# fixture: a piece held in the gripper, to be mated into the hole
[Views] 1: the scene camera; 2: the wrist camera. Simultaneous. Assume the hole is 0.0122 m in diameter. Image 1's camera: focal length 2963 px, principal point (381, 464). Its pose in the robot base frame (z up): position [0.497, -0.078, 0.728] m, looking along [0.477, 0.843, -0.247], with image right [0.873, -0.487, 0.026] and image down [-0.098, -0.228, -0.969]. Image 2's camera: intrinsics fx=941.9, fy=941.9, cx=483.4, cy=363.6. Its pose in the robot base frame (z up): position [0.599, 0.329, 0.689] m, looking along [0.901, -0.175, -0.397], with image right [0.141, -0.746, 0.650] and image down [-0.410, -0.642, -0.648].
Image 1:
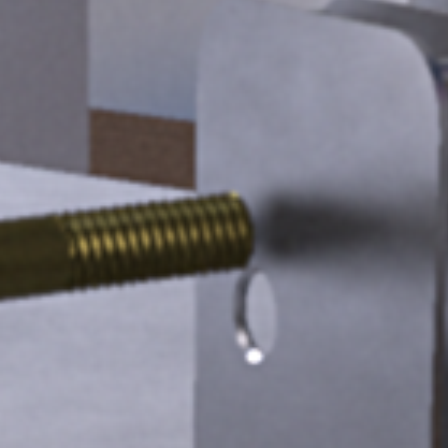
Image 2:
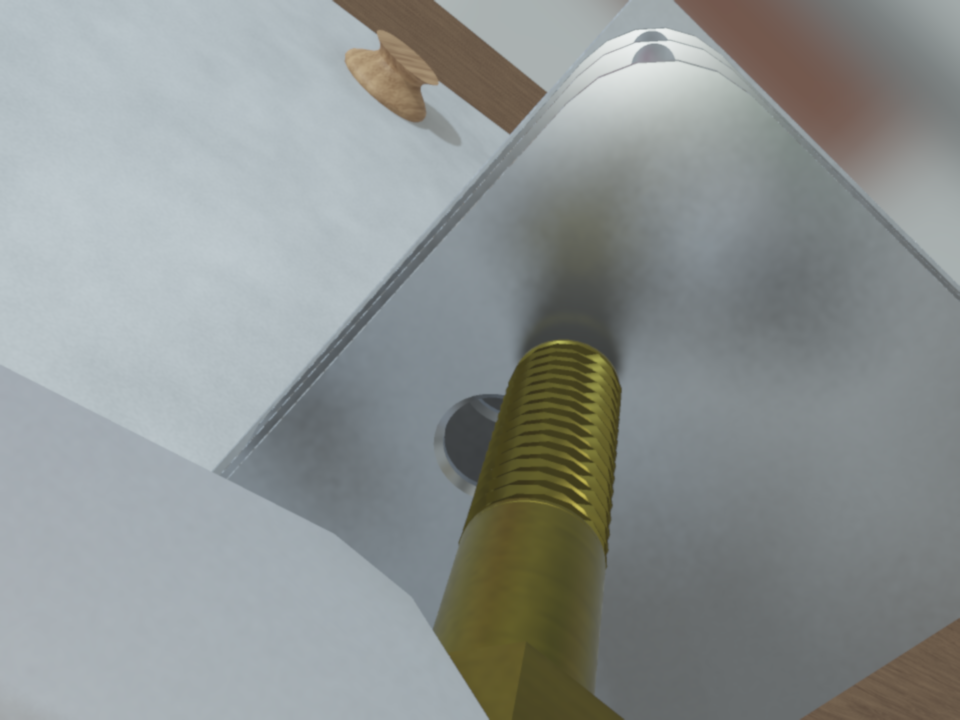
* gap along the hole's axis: 2.7 mm
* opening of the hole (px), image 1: (254, 313)

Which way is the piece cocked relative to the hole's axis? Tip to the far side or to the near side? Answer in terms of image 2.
near side

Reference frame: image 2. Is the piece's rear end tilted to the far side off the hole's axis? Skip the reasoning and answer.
yes

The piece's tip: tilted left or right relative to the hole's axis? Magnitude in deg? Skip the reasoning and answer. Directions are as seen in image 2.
right, 1 degree

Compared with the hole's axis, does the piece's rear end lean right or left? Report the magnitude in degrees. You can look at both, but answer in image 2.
left, 1 degree
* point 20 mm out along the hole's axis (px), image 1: (130, 324)
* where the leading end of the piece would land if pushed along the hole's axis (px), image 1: (254, 229)
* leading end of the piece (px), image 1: (238, 230)
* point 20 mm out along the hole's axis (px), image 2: (466, 553)
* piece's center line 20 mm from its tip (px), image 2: (544, 494)
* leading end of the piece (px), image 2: (565, 387)

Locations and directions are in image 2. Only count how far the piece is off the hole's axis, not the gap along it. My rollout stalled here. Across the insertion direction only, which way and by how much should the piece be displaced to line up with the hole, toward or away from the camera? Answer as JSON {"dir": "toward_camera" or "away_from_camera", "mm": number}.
{"dir": "away_from_camera", "mm": 10.8}

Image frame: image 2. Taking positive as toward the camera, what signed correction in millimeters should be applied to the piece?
-10.8 mm
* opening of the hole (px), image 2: (494, 449)
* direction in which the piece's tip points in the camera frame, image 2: [0.17, -0.45, 0.88]
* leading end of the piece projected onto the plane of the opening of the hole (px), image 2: (567, 376)
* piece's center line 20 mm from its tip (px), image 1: (113, 246)
